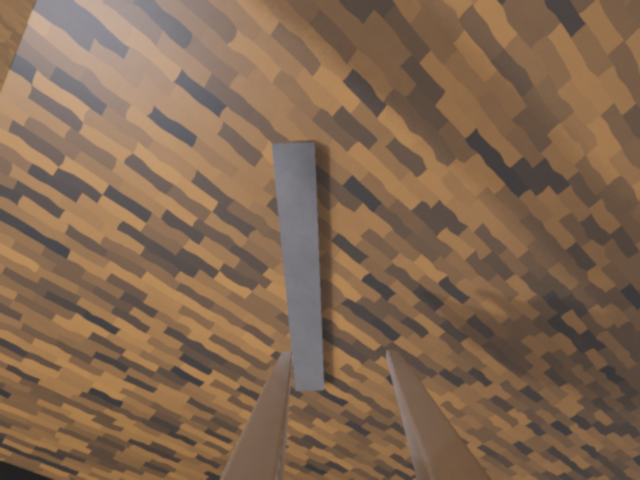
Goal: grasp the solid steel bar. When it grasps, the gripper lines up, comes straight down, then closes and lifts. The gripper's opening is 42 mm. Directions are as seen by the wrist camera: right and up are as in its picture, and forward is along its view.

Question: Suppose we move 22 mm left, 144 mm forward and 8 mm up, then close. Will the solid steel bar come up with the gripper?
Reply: Yes.

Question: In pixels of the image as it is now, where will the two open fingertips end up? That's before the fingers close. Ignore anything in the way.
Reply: [282, 286] and [328, 286]

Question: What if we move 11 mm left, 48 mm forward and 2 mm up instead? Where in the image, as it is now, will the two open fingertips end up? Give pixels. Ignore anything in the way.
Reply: [282, 321] and [351, 320]

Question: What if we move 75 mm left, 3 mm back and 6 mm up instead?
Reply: [120, 343] and [217, 342]

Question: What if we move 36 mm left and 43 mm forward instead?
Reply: [238, 326] and [309, 325]

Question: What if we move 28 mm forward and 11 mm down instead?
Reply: [297, 354] and [374, 353]

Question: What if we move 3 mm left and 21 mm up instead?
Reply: [286, 308] and [380, 307]

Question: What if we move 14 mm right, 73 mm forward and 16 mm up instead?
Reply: [322, 291] and [382, 290]
